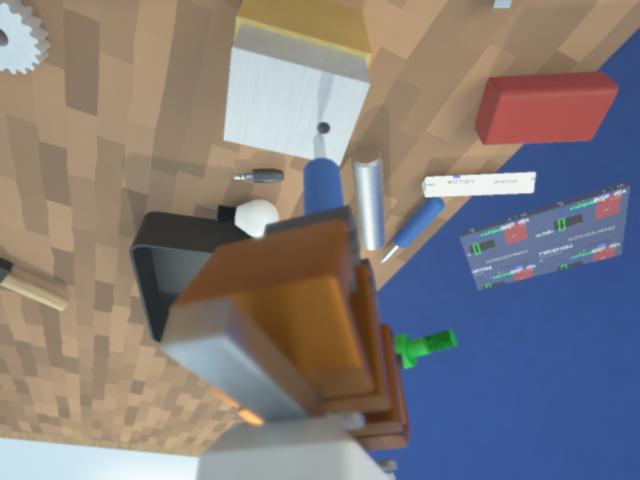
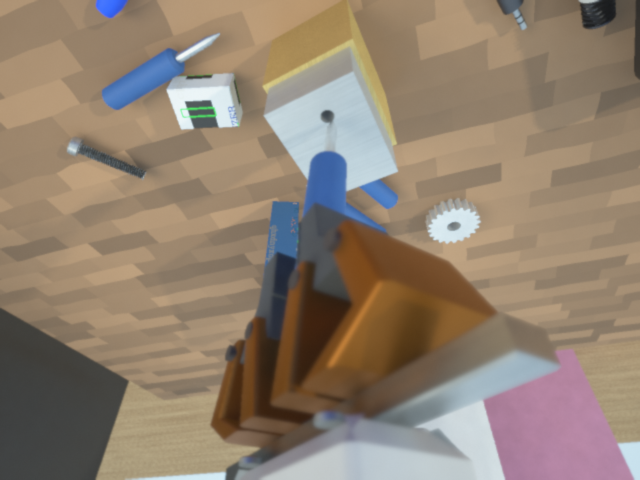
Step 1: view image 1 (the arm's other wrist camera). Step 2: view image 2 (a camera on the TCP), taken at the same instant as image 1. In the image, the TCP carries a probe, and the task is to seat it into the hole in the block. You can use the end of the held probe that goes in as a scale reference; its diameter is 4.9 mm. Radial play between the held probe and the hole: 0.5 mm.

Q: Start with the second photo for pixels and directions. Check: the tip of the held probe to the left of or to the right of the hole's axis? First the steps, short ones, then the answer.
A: Tip at [332, 120], hole at [327, 116]
Gap along the axis ≈ 1.5 mm
Pushed straight in, it lands at [332, 118]
Its miss has a component of 4.9 px to the right
Scale that way ≈ 2.41 px/mm
Offset = 4.9 / 2.41 = 2.0 mm
So: Right
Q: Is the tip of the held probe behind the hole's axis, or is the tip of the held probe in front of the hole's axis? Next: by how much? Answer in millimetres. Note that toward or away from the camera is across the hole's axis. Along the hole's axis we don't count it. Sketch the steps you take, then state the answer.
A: The second photo: tip at [332, 120], hole at [327, 116]
The first photo: tip at [318, 131], hole at [323, 128]
Let g be the gap along the axis, d the offset away from the second photo's camera, and s the offset to the right in the second photo
s ≈ 2.0 mm
In the second photo it looks 1.8 mm out along the axis: 0.5 g + 0.86 d - 0.01 s = 1.8
In the first photo it looks 1.4 mm out along the axis: 0.53 g - 0.55 d + 0.65 s = 1.4
Solving: g = 1.5 mm, d = 1.3 mm
So: 1.3 mm behind
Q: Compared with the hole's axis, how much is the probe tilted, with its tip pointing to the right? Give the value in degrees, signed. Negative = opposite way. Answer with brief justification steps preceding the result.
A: Tip at [332, 120]
50 mm back along its center line: [325, 203]
If it were straight, that would be at [335, 202]
The difference has a component of 10.7 px to the left
At about 3.06 px/mm, that's 10.7 / 3.06 = 3.5 mm
Its tail end leans asin(3.5 / 50) = 4° that way, so its tip points to the right
So: +4
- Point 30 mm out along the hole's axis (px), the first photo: [324, 172]
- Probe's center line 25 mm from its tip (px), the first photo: [320, 164]
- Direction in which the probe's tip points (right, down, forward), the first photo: [-0.04, -0.70, 0.71]
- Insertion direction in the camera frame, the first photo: [0.00, -0.74, 0.67]
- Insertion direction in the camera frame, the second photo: [0.00, -0.74, 0.67]
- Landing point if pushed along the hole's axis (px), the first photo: [318, 129]
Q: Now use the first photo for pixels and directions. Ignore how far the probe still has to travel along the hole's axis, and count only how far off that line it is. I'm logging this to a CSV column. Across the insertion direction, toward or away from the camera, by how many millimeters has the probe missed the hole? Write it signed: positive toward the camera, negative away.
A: -0.8
